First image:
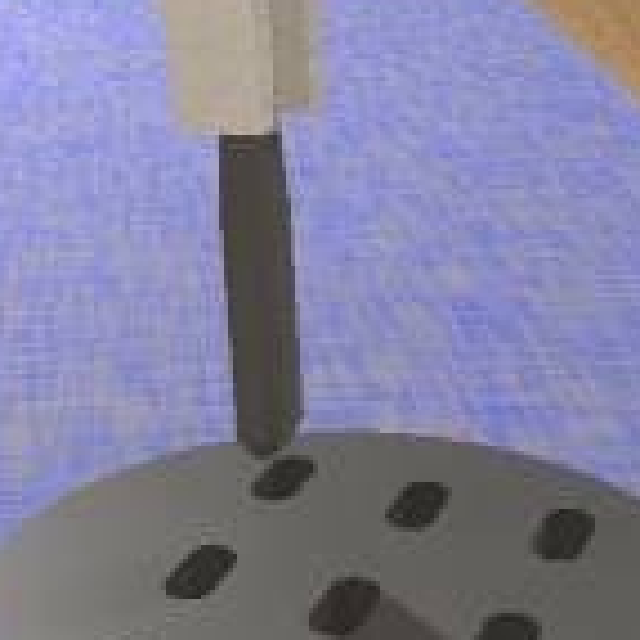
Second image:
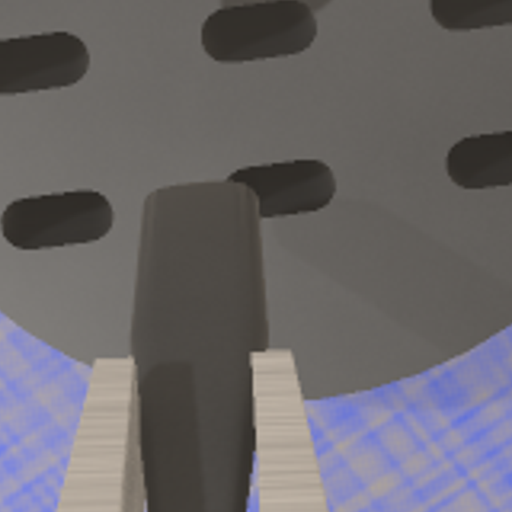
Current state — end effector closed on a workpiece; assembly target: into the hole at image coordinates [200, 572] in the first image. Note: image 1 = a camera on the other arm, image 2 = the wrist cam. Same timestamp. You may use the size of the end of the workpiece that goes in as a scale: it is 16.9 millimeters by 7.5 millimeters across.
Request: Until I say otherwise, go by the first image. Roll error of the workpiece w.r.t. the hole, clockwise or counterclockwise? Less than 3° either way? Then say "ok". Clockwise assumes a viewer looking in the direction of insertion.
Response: ok

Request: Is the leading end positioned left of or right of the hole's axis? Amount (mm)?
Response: right, 12.8 mm

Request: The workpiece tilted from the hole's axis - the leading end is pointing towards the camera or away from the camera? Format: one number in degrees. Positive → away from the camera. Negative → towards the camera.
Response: -6

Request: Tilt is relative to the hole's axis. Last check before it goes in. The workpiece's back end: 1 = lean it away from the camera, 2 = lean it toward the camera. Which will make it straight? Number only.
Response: 2

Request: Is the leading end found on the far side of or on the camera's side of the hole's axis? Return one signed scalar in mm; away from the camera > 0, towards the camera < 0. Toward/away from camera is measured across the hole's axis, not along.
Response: 8.1

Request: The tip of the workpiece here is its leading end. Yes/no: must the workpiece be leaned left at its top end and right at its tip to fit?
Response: no

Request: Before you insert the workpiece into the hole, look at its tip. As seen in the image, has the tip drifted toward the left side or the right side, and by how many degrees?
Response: The right side, 2 degrees

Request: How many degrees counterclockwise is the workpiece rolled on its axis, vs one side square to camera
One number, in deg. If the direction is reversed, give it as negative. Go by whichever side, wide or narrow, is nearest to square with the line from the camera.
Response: -26
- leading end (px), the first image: (271, 447)
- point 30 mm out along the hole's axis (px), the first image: (193, 415)
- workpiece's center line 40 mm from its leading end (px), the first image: (255, 218)
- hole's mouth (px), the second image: (278, 189)
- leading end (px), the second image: (200, 196)
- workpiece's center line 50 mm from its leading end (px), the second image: (198, 389)
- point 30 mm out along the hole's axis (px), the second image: (304, 264)
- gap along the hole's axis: 19.3 mm
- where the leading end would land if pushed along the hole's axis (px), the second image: (192, 153)
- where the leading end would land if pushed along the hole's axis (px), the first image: (273, 545)

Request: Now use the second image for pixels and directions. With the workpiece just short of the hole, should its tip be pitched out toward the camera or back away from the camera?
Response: Back away from the camera

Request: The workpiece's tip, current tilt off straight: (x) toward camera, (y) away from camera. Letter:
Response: x

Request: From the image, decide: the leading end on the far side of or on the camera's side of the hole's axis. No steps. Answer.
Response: camera's side
